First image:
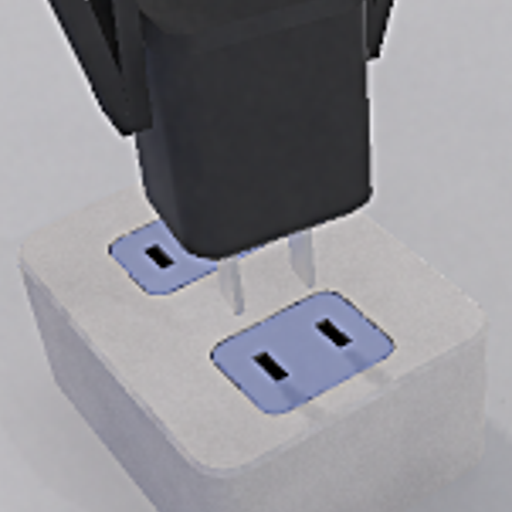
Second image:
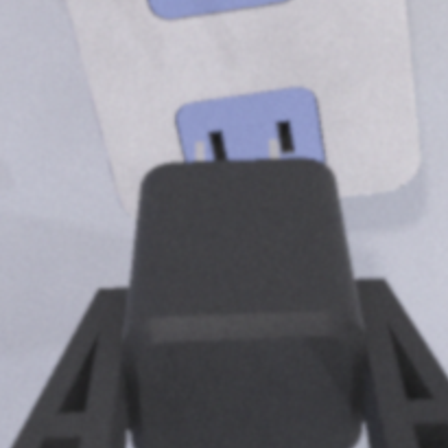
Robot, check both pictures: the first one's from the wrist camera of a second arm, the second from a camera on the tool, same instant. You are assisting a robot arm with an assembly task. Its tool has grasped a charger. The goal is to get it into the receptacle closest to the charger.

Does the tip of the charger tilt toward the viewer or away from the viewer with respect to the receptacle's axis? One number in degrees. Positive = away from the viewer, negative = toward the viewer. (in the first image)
-1

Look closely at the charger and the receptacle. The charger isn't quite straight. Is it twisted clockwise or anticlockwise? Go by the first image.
clockwise

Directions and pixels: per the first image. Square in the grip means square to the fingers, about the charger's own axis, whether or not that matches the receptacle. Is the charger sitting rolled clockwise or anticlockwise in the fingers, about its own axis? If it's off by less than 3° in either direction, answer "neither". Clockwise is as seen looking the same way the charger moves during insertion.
neither

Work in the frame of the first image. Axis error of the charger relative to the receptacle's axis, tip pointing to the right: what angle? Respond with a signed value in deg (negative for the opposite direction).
0

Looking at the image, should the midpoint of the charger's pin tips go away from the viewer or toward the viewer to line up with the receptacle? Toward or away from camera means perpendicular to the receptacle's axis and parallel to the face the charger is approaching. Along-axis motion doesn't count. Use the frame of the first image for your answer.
Toward
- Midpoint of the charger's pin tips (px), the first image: (268, 291)
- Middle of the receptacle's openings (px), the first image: (302, 349)
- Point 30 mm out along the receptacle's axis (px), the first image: (287, 206)
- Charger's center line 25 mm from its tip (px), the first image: (253, 164)
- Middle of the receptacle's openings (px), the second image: (251, 142)
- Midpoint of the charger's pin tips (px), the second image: (237, 154)
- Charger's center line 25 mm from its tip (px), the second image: (240, 248)
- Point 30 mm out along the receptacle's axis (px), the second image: (256, 251)
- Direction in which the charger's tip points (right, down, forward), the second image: [-0.03, -0.44, 0.90]
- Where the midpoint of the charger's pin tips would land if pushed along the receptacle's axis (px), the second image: (236, 120)
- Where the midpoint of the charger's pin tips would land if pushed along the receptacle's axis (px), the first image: (274, 338)

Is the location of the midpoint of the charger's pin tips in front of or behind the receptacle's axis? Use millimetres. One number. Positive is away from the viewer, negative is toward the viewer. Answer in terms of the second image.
-5

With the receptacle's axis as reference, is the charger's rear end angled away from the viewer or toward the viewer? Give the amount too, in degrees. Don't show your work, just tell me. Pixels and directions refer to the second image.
Toward, 1°
